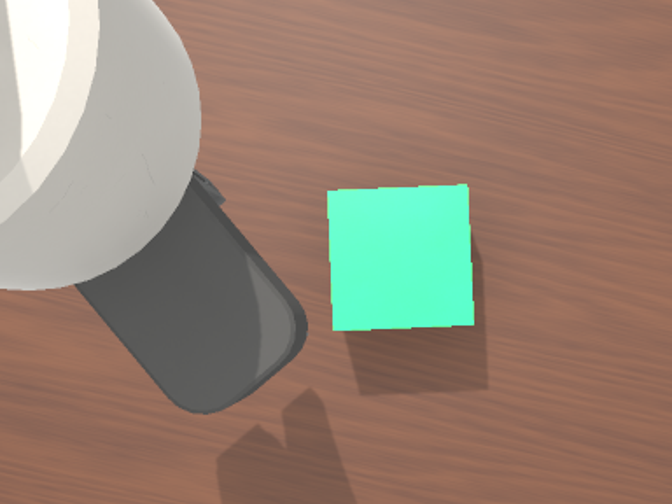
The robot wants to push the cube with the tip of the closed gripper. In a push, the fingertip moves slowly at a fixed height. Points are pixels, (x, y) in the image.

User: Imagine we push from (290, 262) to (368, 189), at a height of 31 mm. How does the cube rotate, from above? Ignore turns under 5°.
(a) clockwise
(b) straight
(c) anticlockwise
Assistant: a
